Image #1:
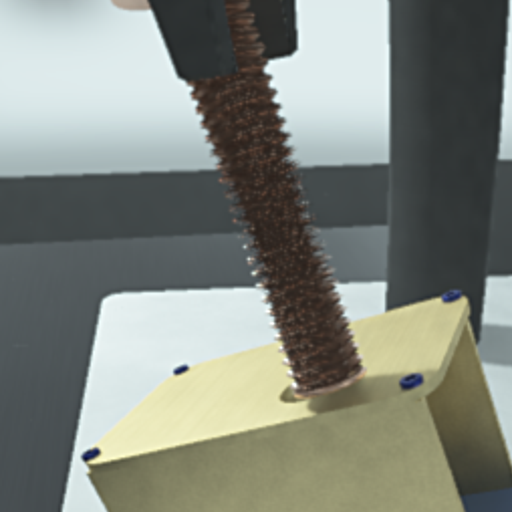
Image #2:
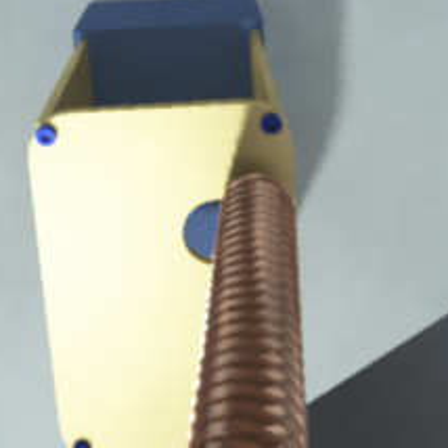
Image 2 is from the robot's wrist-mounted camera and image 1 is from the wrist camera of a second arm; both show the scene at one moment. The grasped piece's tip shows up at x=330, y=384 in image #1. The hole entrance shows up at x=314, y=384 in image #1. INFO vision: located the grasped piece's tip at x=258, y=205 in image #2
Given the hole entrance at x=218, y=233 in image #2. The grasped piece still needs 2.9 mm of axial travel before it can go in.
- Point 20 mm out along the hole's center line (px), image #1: x=286, y=316
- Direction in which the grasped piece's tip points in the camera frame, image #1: [0.31, 0.91, 0.27]
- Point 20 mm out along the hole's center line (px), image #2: x=222, y=286
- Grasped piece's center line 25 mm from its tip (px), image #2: x=255, y=273
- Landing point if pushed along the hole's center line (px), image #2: x=257, y=198
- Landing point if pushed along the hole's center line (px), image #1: x=335, y=394
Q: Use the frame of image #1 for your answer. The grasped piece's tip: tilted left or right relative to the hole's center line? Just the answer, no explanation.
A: Left
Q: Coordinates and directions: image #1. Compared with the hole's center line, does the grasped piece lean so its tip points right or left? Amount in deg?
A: 3 deg left
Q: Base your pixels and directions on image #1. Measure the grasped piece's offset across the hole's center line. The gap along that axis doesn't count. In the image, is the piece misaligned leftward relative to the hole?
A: No
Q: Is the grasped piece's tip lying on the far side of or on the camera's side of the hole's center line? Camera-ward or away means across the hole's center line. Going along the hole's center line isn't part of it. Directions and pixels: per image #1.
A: Camera's side
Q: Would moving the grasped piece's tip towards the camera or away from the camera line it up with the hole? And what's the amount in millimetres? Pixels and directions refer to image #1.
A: 13.9 mm away
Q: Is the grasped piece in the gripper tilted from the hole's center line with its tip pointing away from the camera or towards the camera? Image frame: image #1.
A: Towards
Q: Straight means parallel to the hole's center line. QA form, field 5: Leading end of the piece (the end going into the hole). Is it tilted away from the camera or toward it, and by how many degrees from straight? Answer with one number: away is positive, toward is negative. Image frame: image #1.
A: -7°
